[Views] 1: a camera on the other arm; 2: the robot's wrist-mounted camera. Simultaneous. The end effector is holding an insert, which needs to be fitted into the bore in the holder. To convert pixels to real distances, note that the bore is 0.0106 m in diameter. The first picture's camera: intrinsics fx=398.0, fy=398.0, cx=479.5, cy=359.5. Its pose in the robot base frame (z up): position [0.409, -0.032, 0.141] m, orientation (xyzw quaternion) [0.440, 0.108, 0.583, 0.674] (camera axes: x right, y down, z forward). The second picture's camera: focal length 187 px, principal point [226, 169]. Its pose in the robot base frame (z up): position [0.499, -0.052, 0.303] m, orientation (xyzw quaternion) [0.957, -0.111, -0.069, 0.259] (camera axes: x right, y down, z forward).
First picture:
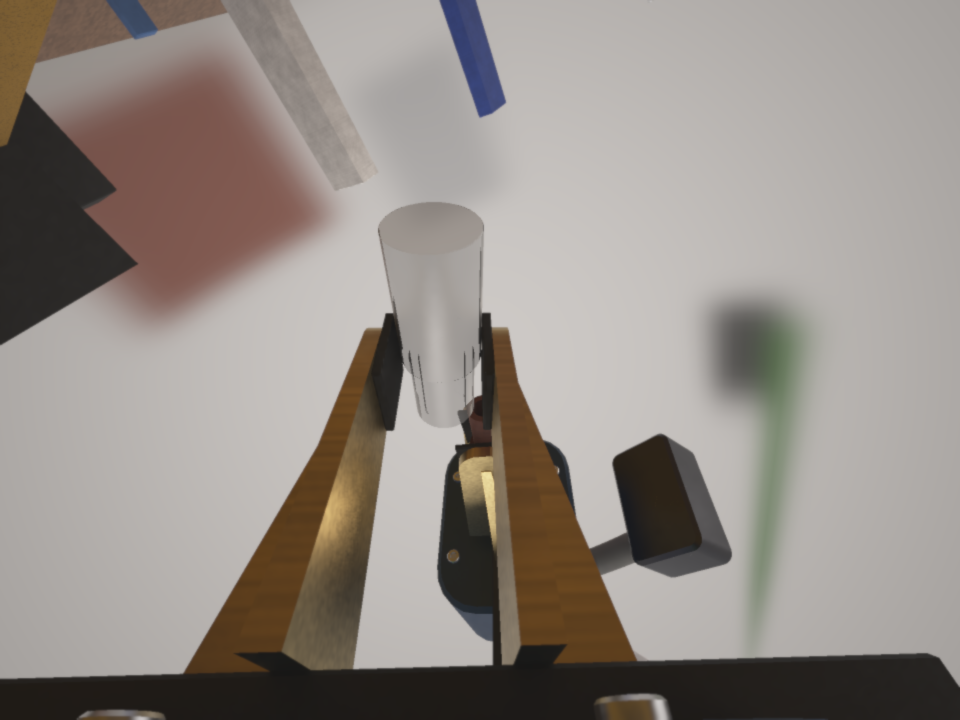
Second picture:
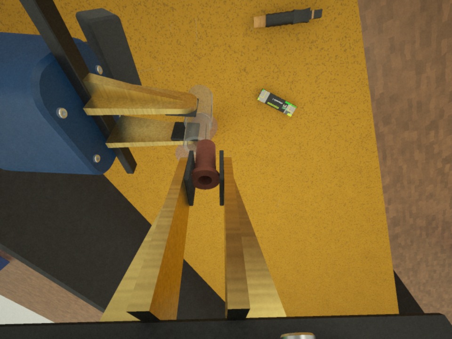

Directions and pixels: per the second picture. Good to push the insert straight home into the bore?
Not yet. Tilt the insert's back end 6.7 deg further from the camera, pivoting on its tip. Shift the insert 5.1 mm to the left and 10.6 mm further from the camera. Then slide it straight in.
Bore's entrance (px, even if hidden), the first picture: [445, 404]
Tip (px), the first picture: [483, 407]
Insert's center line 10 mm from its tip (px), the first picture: [486, 426]
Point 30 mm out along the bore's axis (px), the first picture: [450, 462]
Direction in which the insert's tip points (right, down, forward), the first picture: [-0.10, -0.67, -0.73]
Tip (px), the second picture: [206, 146]
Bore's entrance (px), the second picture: [196, 146]
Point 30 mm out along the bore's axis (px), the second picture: [192, 192]
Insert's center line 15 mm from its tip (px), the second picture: [205, 168]
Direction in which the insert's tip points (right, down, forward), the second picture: [-0.05, -0.73, 0.68]
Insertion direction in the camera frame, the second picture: [-0.03, -0.80, 0.59]
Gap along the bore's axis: 9.9 mm
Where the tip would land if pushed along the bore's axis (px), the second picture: [206, 132]
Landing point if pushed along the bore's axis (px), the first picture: [484, 385]

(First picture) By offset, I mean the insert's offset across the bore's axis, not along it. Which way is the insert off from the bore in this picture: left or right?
right

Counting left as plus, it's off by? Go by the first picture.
-10.2 mm
